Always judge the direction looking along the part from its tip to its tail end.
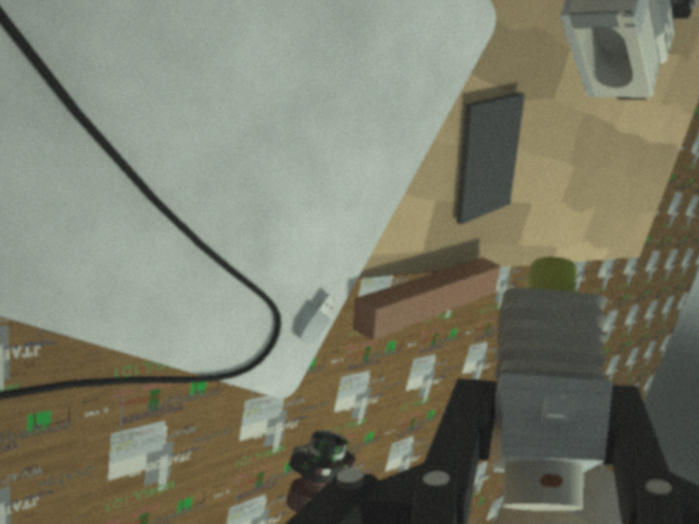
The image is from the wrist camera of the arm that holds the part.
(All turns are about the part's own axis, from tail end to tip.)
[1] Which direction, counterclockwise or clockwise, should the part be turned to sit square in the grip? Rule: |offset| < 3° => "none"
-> clockwise
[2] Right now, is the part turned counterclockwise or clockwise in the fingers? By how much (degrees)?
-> counterclockwise, 6.4°
